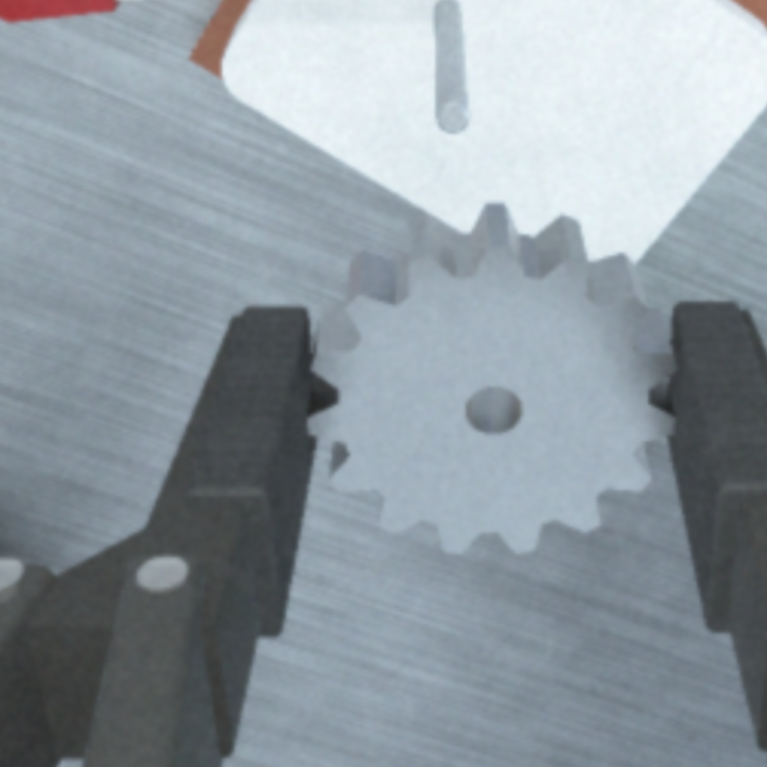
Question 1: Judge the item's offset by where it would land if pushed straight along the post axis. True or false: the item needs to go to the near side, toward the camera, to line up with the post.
True
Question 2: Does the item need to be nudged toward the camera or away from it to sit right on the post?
Toward it
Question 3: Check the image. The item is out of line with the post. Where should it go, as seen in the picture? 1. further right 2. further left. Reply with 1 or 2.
2
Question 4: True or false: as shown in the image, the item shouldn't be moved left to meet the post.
False
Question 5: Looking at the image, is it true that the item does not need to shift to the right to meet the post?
Yes
